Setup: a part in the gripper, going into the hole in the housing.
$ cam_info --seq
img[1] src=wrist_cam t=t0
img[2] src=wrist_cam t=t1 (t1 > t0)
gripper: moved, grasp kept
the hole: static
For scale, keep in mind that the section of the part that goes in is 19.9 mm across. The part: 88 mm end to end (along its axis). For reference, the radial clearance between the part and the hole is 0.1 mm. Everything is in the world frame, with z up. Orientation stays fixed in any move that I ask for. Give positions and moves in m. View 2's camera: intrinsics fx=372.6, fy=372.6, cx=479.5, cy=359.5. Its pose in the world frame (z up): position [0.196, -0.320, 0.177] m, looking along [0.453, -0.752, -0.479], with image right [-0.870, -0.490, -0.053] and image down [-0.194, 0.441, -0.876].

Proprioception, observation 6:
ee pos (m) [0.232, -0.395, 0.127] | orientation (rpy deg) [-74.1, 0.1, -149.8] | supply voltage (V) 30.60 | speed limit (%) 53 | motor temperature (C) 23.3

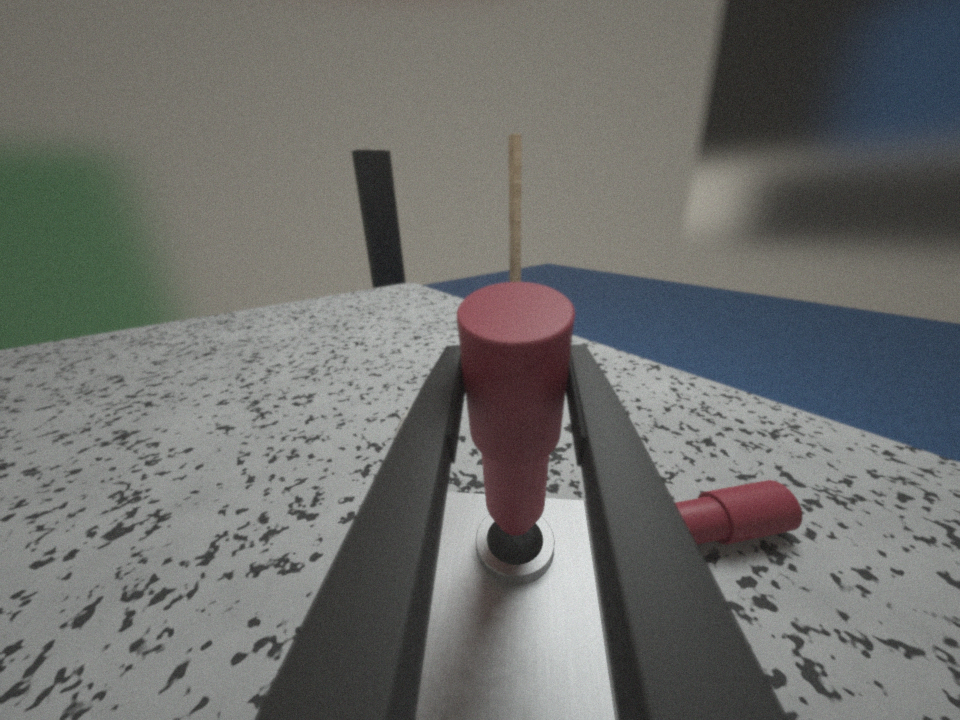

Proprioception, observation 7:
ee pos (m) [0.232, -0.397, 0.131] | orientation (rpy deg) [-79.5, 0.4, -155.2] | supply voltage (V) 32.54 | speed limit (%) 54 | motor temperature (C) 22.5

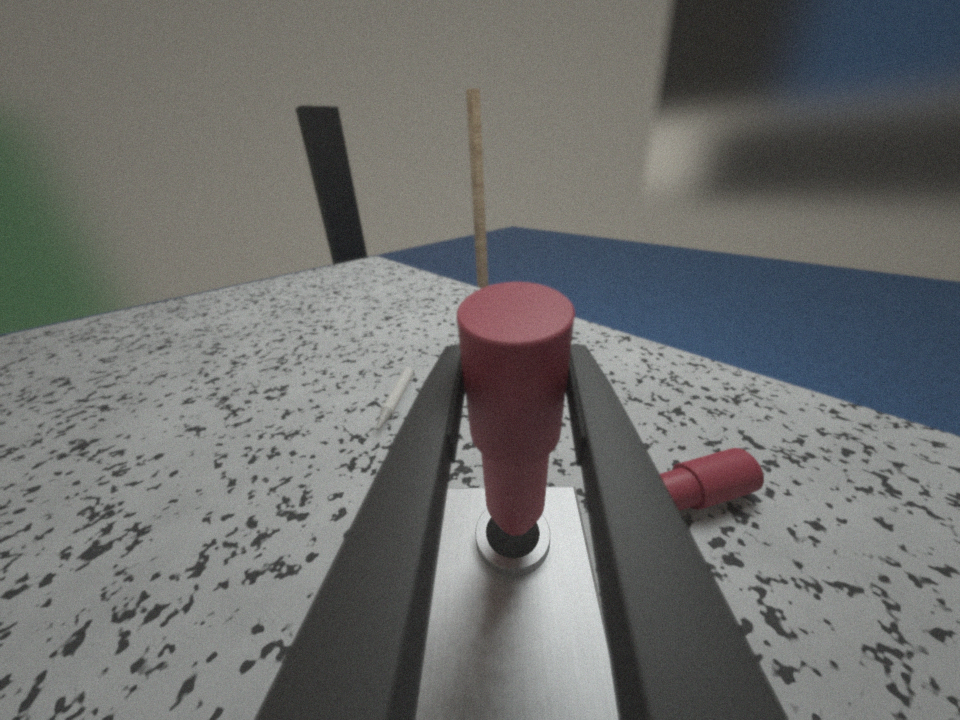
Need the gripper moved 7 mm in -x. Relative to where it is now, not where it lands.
[-0.007, 0.000, 0.000]

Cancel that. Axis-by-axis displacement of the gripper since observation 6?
[0.000, -0.002, 0.004]
